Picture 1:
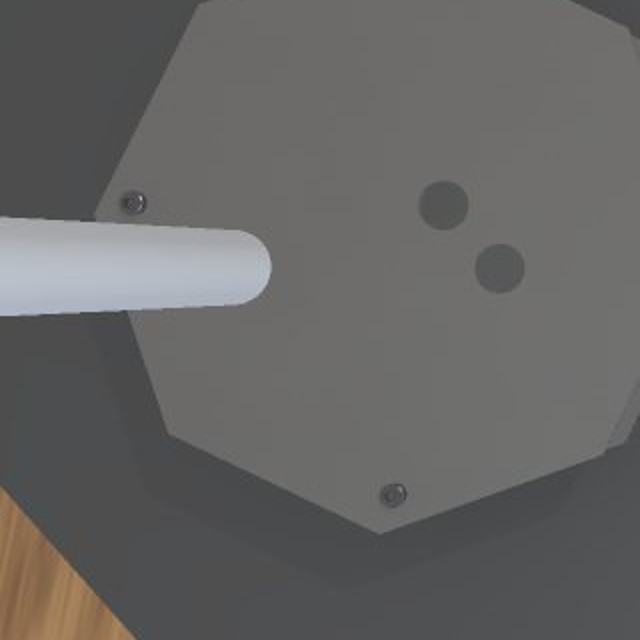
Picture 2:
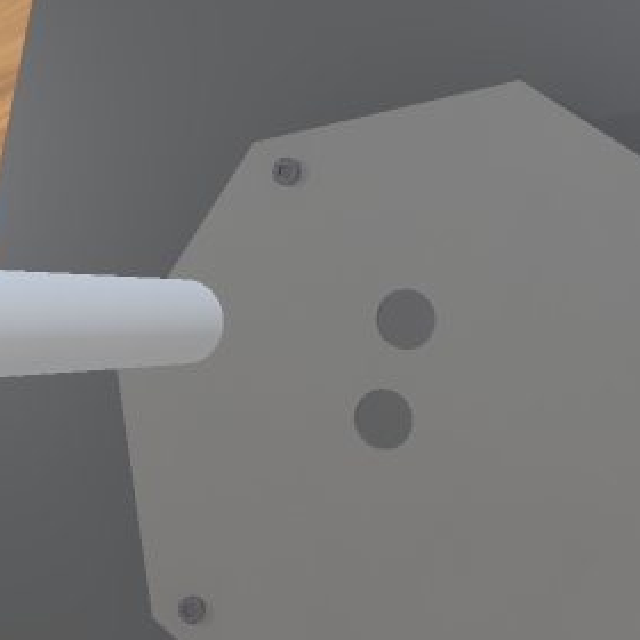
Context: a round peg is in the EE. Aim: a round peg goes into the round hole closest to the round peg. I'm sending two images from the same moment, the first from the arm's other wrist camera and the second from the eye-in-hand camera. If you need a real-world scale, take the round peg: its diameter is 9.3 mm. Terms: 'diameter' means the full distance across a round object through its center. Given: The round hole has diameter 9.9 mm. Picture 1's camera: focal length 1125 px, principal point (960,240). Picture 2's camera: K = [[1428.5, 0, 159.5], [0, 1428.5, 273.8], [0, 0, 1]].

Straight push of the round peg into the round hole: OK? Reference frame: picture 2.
Yes. It's lined up and straight, so guide it straight in.
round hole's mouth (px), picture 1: (499,268)
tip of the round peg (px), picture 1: (233,267)
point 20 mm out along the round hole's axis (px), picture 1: (455,268)
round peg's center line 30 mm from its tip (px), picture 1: (36,266)
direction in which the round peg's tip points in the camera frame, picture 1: [-0.01, 0.03, 1.00]
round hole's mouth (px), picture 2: (405,319)
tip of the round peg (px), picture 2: (185,321)
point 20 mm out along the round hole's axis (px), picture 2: (366,319)
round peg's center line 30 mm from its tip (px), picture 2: (42,323)
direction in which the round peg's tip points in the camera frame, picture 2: [0.45, 0.03, 0.89]
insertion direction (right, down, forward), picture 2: [0.45, 0.03, 0.89]
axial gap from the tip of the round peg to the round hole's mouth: 82.5 mm
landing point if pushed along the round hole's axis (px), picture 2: (405,320)
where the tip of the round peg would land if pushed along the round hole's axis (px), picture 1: (499,267)
